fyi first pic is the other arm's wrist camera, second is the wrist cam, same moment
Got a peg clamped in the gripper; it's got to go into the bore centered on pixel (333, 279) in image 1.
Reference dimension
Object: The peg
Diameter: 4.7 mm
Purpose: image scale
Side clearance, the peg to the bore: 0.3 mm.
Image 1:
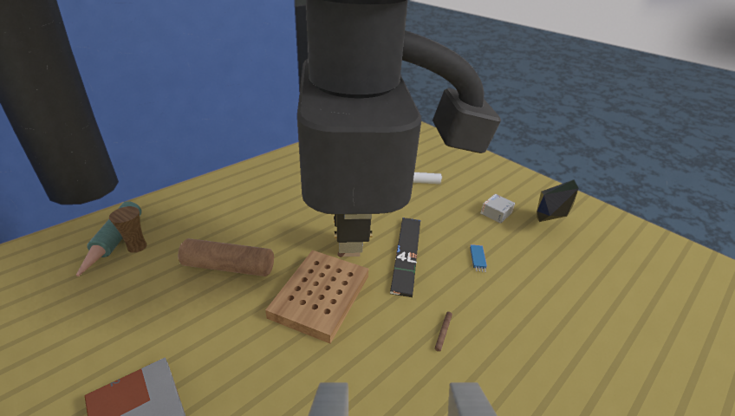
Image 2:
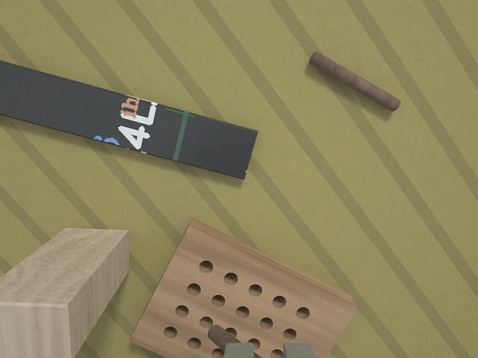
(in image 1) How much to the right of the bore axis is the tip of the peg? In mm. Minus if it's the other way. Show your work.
Leading end at [340, 254], bore at [333, 279]
Gap along the axis ≈ 26.8 mm
Pushed straight in, it lands at [340, 278]
Its miss has a component of 7.0 px to the right
Scale that way ≈ 1.24 px/mm
Offset = 7.0 / 1.24 = 5.6 mm
Answer: 5.6

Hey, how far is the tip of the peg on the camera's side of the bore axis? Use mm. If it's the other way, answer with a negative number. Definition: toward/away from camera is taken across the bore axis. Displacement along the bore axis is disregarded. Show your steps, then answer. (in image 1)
Image 1: leading end at [340, 254], bore at [333, 279]
Image 2: leading end at [213, 331], bore at [218, 301]
Let g be the gap along the axis, d the offset away from image 1's camera, and s the offset to the right in image 1
s ≈ 5.6 mm
In image 1 it looks 18.3 mm out along the axis: 0.68 g + 0.73 d - 0.01 s = 18.3
In image 2 it looks -0.4 mm across the axis (right is positive): -1.0 d - 0.07 s = -0.4
Solving: g = 27.0 mm, d = 0.0 mm
Answer: 0.0

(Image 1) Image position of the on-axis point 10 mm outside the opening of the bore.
[333, 270]

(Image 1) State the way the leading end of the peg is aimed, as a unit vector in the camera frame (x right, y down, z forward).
[-0.31, 0.41, 0.86]

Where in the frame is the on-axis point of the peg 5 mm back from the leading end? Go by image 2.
[220, 337]

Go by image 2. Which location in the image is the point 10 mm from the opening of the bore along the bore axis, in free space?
[216, 316]

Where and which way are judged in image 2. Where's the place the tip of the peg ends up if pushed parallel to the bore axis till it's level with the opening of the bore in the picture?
[218, 287]

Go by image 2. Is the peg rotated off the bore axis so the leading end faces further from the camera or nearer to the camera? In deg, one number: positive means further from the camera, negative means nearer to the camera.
18

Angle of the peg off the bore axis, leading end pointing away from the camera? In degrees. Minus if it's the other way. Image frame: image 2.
18

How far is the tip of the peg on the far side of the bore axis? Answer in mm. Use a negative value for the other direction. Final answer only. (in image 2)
-5.6

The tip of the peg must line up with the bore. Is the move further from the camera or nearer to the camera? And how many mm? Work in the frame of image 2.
5.6 mm further
